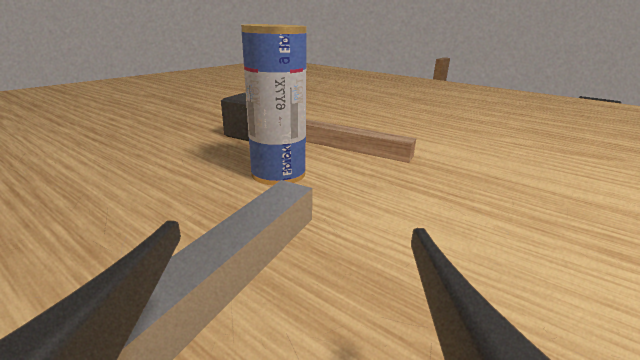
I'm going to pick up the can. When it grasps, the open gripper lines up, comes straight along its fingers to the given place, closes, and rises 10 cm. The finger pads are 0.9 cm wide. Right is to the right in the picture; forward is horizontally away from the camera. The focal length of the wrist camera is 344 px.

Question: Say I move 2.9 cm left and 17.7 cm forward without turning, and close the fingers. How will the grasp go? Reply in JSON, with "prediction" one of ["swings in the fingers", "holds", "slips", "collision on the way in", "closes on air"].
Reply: {"prediction": "slips"}

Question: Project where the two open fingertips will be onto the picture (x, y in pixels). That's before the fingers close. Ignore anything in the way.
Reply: (221, 111) and (327, 114)

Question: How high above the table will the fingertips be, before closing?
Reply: 6.7 cm
